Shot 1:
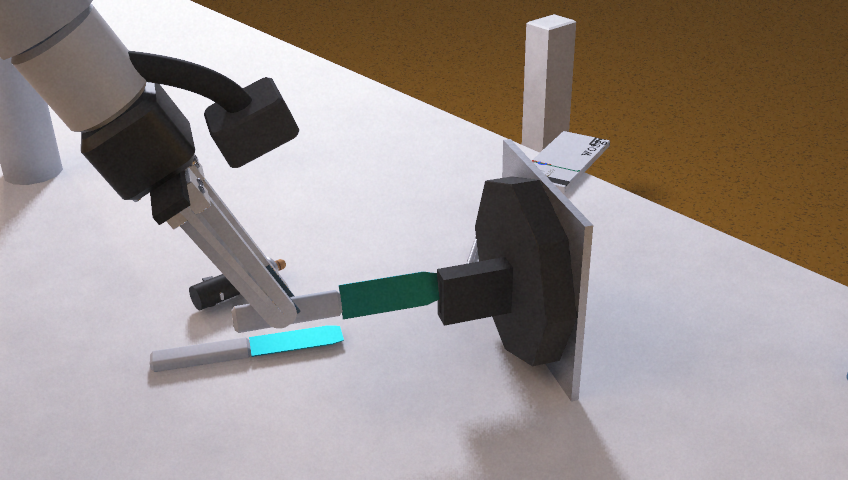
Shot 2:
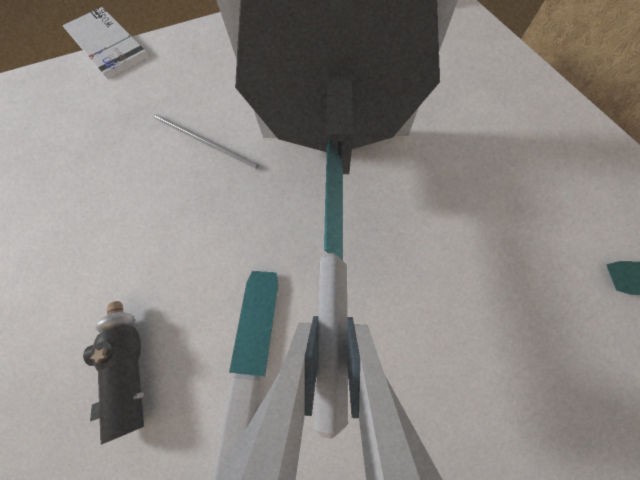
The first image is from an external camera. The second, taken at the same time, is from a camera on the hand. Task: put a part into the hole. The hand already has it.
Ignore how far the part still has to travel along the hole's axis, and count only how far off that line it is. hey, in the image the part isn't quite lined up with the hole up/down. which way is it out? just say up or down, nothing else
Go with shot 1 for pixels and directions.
up

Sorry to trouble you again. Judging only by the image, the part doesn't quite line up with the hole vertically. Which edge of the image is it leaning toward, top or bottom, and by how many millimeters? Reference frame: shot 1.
Top, 7 mm

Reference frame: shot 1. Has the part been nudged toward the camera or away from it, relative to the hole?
Toward it
